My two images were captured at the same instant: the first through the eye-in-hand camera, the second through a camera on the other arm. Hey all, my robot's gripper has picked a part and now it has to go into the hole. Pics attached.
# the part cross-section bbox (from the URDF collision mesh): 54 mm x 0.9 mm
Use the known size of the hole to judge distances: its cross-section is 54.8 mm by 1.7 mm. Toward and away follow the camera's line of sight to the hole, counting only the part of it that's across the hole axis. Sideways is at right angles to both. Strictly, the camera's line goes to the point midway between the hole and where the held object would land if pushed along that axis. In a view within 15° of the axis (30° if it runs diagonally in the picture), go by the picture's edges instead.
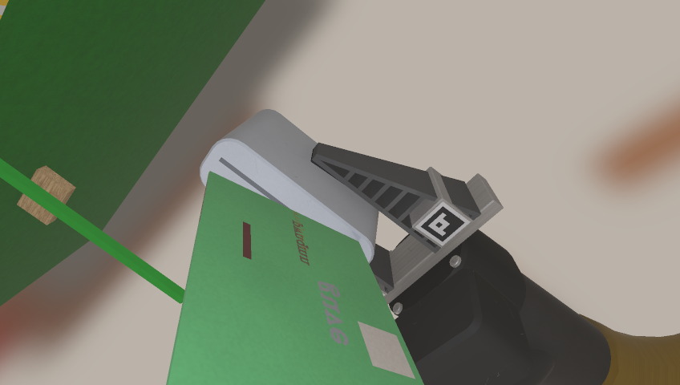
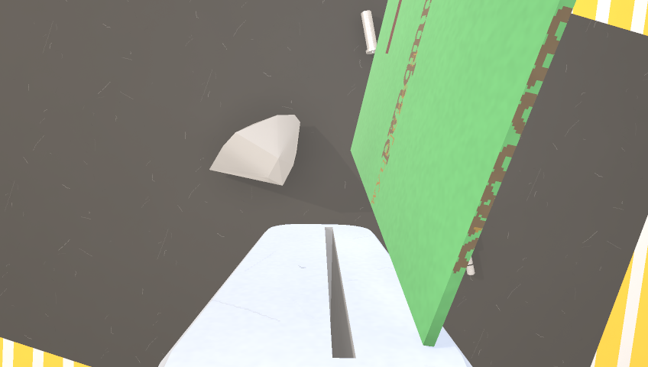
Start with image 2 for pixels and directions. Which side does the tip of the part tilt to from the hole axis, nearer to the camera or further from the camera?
Further
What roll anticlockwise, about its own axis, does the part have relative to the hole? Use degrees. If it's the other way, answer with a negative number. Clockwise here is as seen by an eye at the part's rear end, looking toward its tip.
+4
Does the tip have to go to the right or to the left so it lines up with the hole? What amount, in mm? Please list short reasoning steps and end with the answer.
Tip at (372, 203), hole at (332, 259)
Gap along the axis ≈ 8.3 mm
Pushed straight in, it lands at (370, 260)
Its miss has a component of 38.3 px to the right
Scale that way ≈ 6.87 px/mm
Offset = 38.3 / 6.87 = 5.6 mm
=> Left, 5.6 mm
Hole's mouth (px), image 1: (286, 209)
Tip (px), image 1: (290, 210)
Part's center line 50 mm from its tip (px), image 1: (315, 330)
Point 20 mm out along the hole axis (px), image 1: (268, 240)
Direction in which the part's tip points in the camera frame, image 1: [-0.21, -0.45, 0.87]
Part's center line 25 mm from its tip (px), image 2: (425, 19)
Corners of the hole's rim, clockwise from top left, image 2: (324, 227), (332, 227), (355, 353), (332, 353)
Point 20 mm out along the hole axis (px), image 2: (335, 121)
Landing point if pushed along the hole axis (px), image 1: (296, 198)
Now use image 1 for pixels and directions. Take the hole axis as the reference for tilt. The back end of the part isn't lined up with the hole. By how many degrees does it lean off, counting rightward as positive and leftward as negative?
+19°
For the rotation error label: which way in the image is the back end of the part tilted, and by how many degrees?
Right, 19°
